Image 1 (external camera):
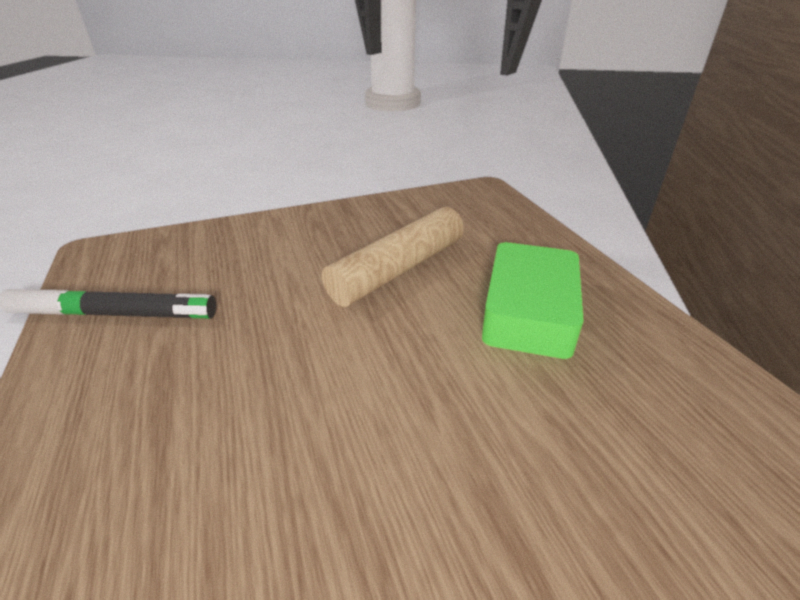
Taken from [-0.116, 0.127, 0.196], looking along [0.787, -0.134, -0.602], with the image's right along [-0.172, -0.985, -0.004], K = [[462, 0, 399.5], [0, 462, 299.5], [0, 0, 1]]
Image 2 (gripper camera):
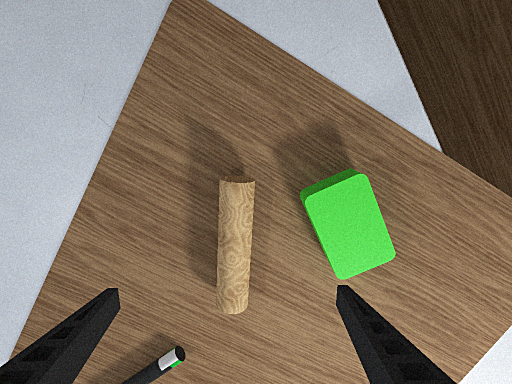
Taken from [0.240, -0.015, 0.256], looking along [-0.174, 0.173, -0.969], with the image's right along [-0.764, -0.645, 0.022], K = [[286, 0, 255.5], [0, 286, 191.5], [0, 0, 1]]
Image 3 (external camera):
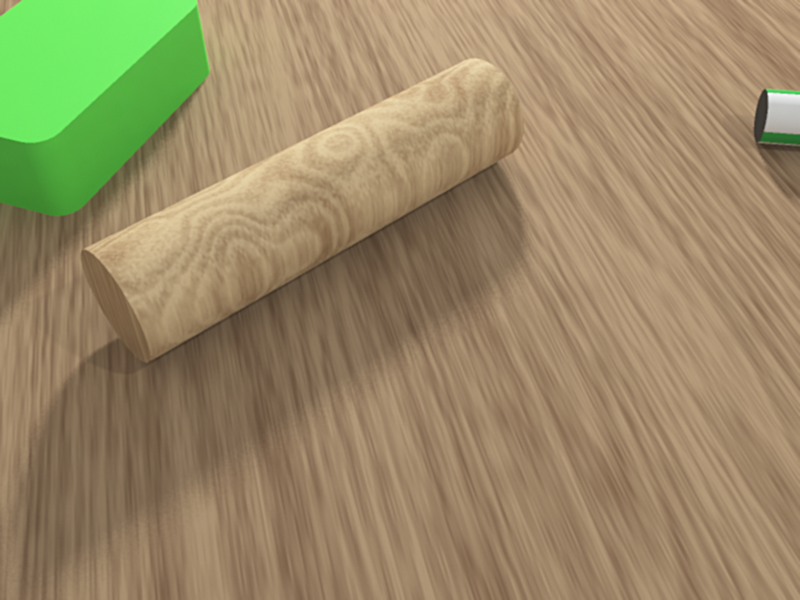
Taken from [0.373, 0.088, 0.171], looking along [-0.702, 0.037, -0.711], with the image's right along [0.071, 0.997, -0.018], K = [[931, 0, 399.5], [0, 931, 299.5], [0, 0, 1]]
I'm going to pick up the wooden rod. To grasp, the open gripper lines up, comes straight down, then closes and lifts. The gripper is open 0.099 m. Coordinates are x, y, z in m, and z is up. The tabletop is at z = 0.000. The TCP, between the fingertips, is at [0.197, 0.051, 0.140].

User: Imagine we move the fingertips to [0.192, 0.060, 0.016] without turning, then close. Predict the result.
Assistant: It's held firmly, and lifts cleanly.

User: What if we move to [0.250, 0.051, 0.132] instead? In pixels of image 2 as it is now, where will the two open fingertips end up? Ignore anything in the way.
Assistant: [28, 221] and [248, 219]
